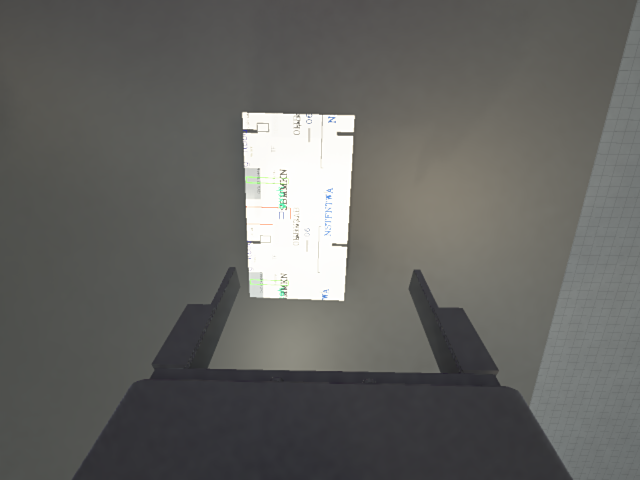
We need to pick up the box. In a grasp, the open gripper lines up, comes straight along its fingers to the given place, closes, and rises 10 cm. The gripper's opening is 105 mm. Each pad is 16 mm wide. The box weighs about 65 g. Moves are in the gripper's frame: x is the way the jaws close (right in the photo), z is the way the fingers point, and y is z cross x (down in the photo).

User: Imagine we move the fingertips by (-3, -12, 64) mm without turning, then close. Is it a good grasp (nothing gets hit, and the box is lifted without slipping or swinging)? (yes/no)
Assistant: no

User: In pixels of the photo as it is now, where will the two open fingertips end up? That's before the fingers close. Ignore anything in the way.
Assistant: (255, 210) and (387, 211)
